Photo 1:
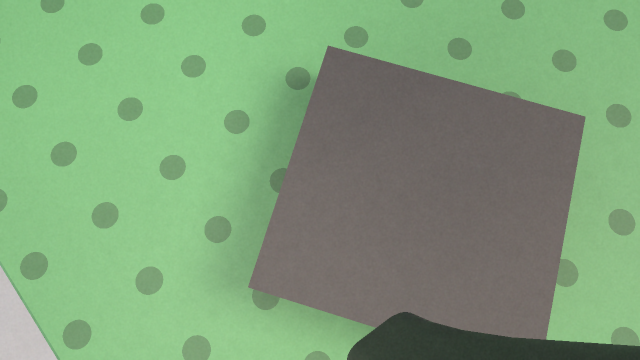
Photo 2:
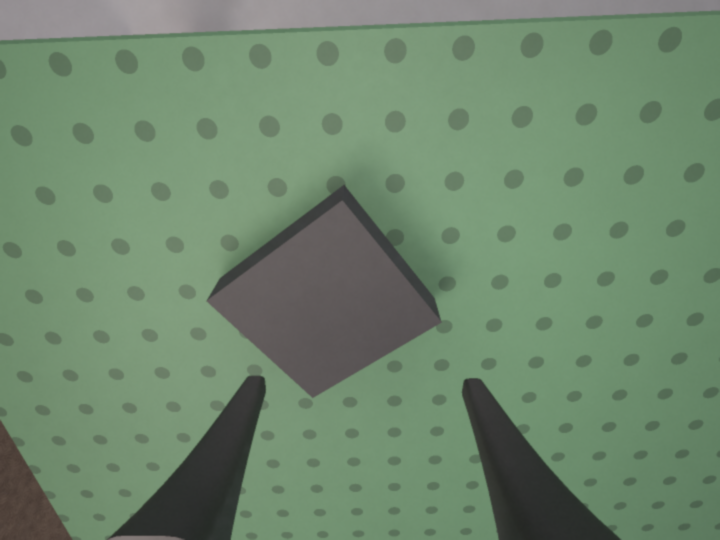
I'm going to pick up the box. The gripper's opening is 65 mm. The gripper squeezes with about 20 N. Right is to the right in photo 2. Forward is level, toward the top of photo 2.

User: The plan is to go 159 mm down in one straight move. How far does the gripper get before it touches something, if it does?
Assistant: About 117 mm
